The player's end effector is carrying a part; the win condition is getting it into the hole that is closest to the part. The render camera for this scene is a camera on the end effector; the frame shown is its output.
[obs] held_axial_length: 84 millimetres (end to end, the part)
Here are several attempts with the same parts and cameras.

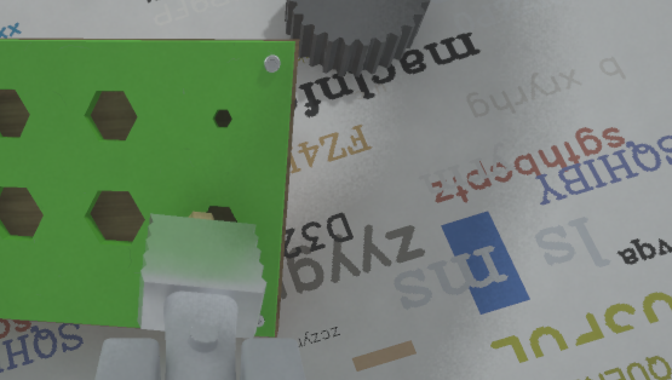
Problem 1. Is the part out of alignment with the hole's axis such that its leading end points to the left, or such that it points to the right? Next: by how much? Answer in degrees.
7° left
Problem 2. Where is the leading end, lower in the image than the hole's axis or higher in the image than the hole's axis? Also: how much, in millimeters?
0.3 mm lower
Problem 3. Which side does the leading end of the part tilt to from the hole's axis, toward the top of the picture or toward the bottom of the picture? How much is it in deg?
16° up
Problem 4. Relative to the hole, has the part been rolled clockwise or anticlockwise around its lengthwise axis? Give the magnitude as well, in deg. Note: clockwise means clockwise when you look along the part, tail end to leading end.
6° clockwise

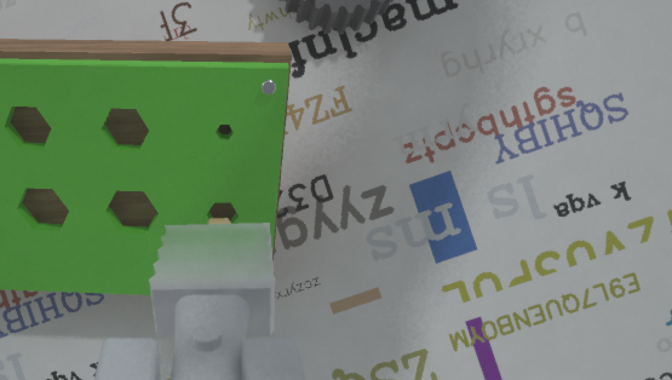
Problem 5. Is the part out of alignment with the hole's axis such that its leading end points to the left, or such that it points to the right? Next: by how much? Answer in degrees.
0°
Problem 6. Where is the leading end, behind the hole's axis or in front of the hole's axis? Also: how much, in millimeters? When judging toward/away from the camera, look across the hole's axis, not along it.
9.5 mm in front
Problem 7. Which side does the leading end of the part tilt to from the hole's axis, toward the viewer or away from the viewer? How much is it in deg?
2° away
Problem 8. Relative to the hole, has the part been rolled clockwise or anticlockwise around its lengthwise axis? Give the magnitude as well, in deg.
3° anticlockwise

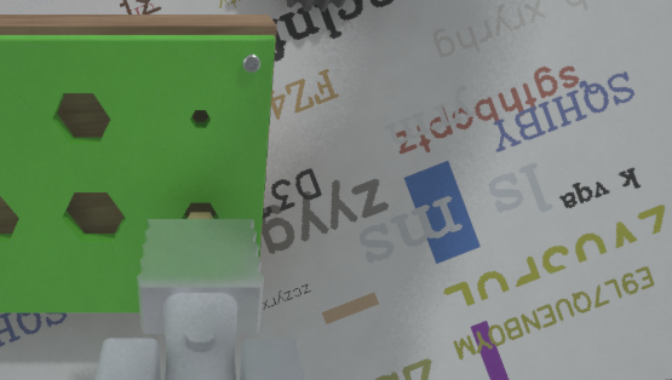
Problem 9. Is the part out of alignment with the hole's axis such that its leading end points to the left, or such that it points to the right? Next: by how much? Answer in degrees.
0°
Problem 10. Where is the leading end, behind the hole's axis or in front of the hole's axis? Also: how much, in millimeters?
0.0 mm
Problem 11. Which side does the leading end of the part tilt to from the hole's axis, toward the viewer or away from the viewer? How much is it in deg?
0°
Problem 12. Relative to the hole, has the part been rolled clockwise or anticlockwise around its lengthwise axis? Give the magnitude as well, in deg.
0°

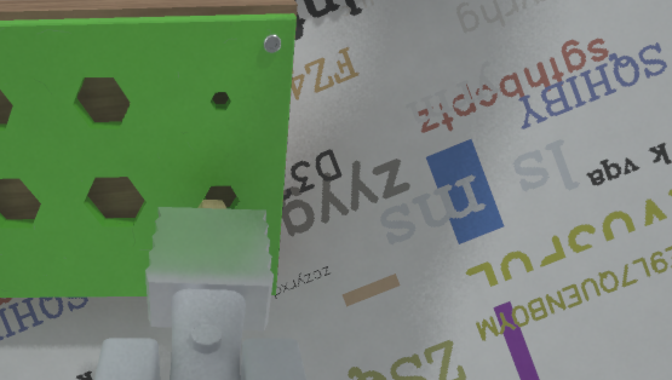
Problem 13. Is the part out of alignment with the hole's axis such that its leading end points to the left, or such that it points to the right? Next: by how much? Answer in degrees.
1° right
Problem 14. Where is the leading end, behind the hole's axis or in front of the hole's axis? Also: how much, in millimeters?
0.2 mm in front
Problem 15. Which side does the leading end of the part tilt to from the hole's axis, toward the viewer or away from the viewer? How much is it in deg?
2° toward
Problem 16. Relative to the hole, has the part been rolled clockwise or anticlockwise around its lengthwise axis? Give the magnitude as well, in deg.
2° clockwise

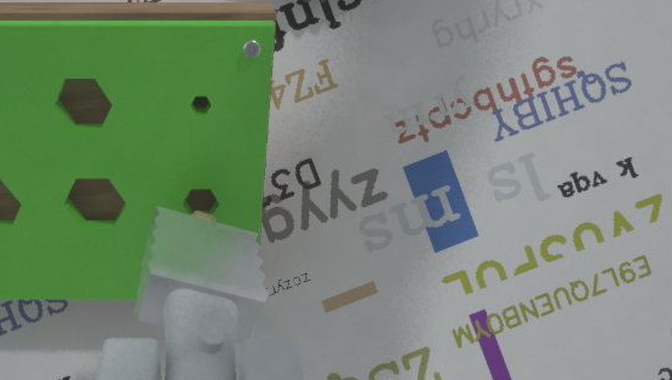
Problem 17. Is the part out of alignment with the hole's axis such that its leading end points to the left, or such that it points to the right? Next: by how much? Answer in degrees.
0°
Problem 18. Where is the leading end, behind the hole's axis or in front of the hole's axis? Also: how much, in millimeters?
2.6 mm behind
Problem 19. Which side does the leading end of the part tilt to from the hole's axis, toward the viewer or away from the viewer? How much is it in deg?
0°
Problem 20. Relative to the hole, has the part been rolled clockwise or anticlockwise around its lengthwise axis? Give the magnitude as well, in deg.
17° clockwise

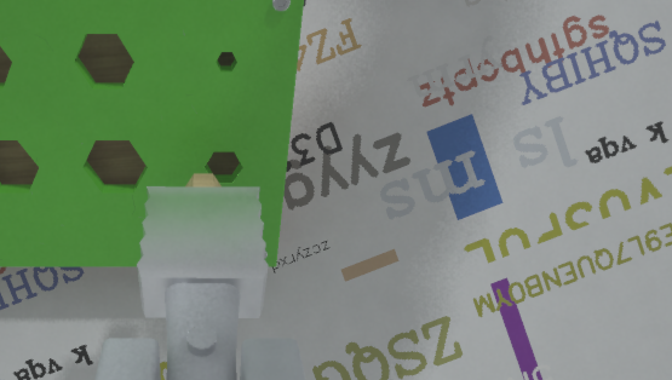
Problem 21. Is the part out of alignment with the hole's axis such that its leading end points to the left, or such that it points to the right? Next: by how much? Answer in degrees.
1° right
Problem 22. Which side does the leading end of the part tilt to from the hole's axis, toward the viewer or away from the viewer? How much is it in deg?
10° toward
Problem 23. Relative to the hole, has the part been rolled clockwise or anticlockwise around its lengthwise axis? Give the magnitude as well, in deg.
0°

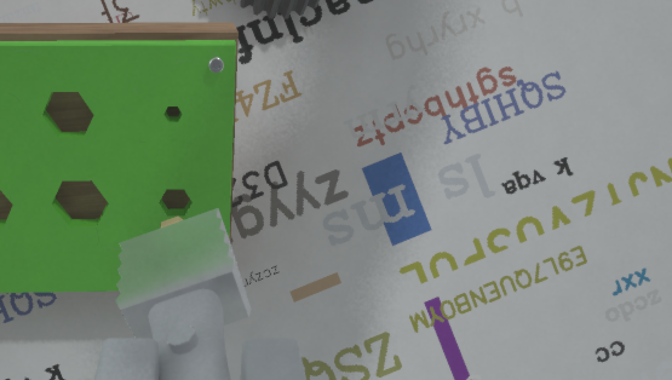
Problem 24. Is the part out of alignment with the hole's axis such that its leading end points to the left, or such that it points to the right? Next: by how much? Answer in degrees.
4° left
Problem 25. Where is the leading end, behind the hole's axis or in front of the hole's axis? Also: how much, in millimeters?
2.8 mm in front
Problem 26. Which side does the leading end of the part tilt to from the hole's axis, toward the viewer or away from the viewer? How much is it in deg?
1° away
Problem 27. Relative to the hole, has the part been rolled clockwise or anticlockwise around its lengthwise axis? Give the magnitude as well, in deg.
19° anticlockwise
